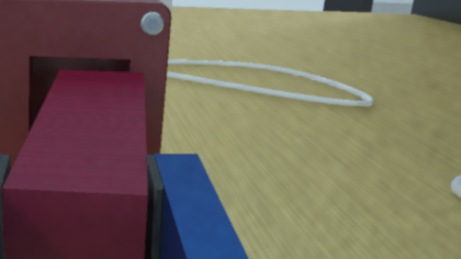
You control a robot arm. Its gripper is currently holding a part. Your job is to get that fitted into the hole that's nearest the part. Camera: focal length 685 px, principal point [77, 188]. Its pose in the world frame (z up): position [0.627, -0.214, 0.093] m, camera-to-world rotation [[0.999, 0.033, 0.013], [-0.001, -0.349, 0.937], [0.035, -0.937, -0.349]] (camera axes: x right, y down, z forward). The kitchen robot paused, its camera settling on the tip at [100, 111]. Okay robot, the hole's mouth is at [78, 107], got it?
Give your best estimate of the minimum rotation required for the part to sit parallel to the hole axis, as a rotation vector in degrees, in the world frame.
[-2, 0, 5]
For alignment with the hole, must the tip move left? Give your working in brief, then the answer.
Tip at [100, 111], hole at [78, 107]
Gap along the axis ≈ 2.6 mm
Pushed straight in, it lands at [100, 109]
Its miss has a component of 22.1 px right
Scale that way ≈ 3.41 px/mm
Offset = 22.1 / 3.41 = 6.5 mm
Answer: yes
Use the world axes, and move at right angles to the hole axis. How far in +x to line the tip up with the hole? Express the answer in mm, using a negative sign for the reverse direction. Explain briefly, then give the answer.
Move right ≈ -6.5 mm, along [1.00, 0.00, 0.04]
Move down in the image ≈ -0.7 mm, along [0.04, 0.00, -1.00]
x: -6.5 × 1.0 + -0.7 × 0.04 = -6.5 mm
Answer: -6.5
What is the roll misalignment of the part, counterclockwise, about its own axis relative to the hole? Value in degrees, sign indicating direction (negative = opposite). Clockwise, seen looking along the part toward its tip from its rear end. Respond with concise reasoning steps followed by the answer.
Across its tip, its midline runs from [59, 110] to [141, 113]
Matched to the hole, that would run from [59, 109] to [141, 114]
So it's rolled about 1° counterclockwise
Answer: 1
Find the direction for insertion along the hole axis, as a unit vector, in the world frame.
[0.00, 1.00, 0.00]
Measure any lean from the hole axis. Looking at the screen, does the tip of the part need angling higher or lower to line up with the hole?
Lower
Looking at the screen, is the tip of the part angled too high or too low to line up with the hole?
Too high
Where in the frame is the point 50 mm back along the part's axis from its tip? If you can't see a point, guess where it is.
[88, 173]
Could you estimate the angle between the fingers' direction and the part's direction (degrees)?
5 deg
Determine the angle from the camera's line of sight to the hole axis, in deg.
14 deg
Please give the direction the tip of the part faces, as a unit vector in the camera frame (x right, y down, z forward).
[0.08, -0.38, 0.92]
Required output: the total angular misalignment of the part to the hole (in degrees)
5 deg
